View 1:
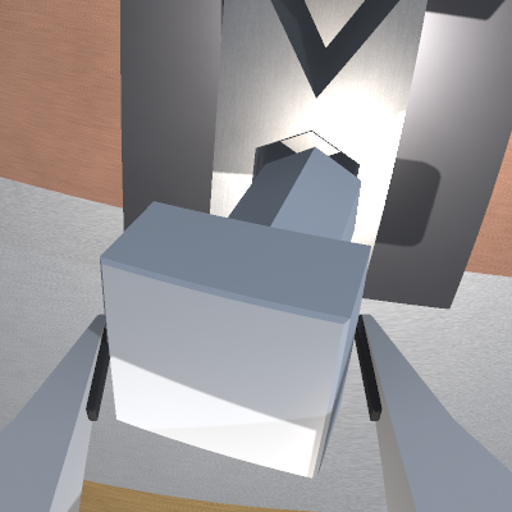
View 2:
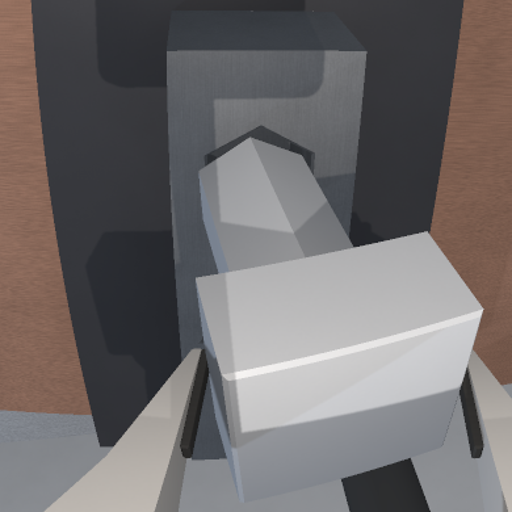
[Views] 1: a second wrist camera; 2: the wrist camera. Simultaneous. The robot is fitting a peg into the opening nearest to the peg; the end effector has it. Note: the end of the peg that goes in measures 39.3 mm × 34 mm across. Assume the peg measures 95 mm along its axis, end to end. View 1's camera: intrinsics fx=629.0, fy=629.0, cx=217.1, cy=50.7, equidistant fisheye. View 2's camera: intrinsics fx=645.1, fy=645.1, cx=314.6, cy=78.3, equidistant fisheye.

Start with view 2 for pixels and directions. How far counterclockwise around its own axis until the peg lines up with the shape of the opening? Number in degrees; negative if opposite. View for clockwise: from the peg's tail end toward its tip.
-4
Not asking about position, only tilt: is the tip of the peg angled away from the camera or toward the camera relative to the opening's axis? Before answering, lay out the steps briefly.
Tip at (251, 185)
50 mm back along its center line: (294, 290)
If it were straight, that would be at (269, 278)
The difference has a component of 18.1 px away from the camera
At about 2.88 px/mm, that's 18.1 / 2.88 = 6.3 mm
Its tail end leans asin(6.3 / 50) = 7° that way, so its tip points toward the camera
=> Toward
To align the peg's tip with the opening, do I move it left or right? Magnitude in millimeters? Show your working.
Tip at (251, 185), opening at (259, 182)
Gap along the axis ≈ 5.4 mm
Pushed straight in, it lands at (249, 178)
Its miss has a component of 8.9 px left
Scale that way ≈ 2.96 px/mm
Offset = 8.9 / 2.96 = 3.0 mm
=> Right, 3.0 mm
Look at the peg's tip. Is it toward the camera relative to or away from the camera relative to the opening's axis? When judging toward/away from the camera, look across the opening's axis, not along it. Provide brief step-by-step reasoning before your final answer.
View 2: tip at (251, 185), opening at (259, 182)
View 1: tip at (311, 195), opening at (303, 181)
Let g be the gap along the axis, d the offset away from view 2's camera, and s the offset to the right in view 2
s ≈ -3.0 mm
In view 2 it looks 0.5 mm out along the axis: 0.5 g + 0.87 d + 0.01 s = 0.5
In view 1 it looks 4.5 mm out along the axis: 0.56 g - 0.81 d + 0.18 s = 4.5
Solving: g = 5.4 mm, d = -2.5 mm
=> Toward
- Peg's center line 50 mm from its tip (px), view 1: (270, 276)
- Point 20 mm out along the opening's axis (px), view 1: (297, 214)
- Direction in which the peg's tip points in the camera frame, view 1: [0.35, -0.26, 0.90]
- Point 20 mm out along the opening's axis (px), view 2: (266, 213)
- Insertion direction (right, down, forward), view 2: [-0.18, -0.34, 0.92]
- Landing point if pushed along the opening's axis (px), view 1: (312, 187)
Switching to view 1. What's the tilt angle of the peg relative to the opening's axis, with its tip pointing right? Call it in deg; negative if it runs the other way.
8
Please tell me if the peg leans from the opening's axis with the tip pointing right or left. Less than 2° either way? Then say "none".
Right
